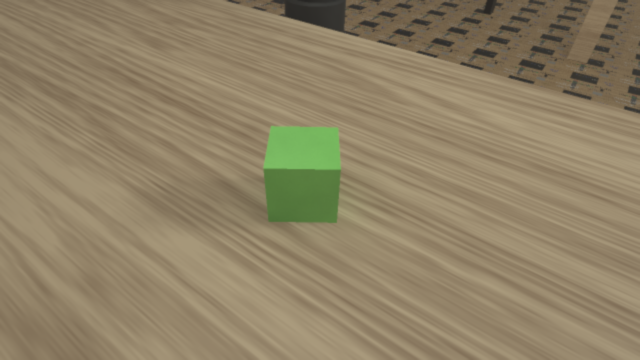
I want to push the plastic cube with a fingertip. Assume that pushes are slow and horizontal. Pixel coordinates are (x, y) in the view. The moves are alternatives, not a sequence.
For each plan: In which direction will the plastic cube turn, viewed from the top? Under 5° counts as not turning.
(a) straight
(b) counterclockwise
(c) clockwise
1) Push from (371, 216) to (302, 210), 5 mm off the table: c
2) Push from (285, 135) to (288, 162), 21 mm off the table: b
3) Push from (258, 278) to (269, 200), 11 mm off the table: c
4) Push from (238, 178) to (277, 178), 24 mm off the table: b
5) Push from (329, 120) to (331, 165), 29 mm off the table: c
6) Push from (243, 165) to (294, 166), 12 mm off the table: c
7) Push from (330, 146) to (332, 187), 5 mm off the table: c
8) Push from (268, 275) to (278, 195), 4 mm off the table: c
